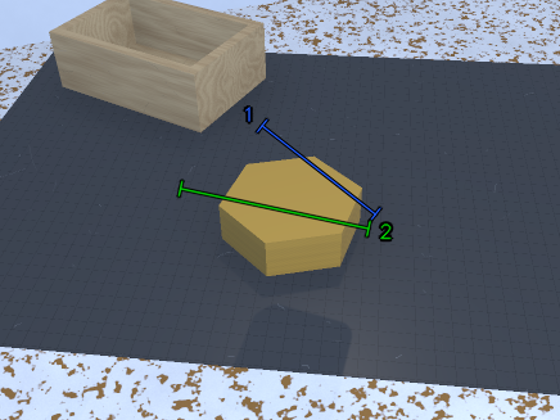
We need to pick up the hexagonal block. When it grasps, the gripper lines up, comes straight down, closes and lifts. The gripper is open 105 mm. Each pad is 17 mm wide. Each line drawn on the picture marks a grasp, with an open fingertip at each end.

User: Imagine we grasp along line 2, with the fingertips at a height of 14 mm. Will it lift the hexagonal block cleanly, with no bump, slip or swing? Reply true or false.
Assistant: true
